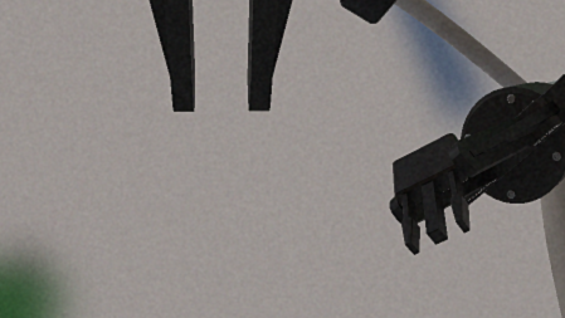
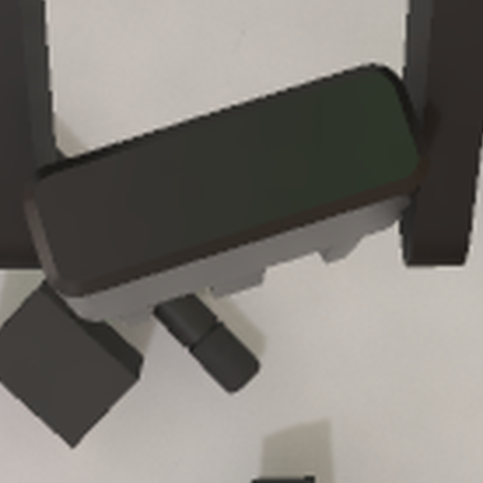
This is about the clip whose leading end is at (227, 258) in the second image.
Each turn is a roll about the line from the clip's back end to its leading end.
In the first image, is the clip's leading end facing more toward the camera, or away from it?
Toward

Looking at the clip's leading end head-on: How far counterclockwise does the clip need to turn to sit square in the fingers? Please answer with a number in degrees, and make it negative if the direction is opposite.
18

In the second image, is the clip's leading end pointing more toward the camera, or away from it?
Away
